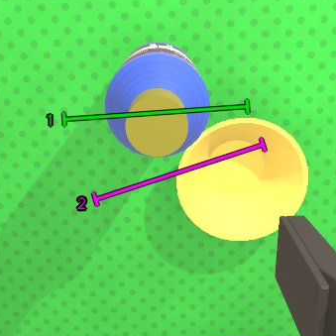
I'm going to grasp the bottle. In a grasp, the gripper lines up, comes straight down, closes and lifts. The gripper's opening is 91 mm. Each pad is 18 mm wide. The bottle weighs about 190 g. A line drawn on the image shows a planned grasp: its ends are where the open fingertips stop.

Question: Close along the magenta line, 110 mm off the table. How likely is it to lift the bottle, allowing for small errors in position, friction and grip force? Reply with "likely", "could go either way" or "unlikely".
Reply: unlikely
